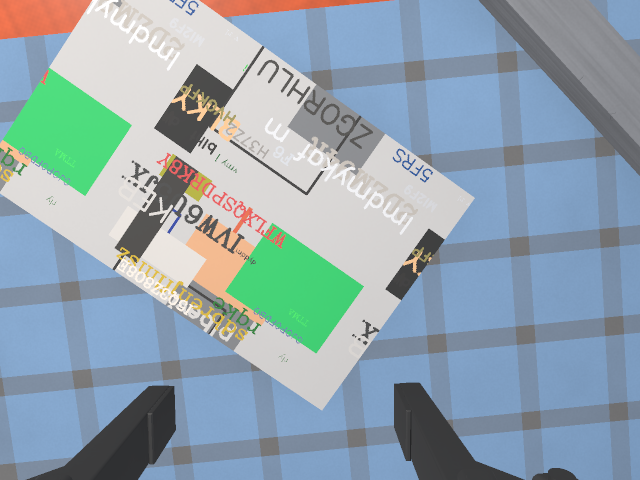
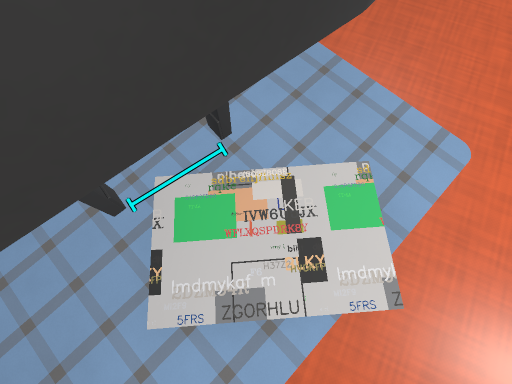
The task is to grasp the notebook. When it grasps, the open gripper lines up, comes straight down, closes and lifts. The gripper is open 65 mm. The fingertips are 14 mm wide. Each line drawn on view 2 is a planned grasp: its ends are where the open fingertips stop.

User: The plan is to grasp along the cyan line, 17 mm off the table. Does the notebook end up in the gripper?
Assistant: No.

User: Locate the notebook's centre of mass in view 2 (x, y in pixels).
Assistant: [268, 238]
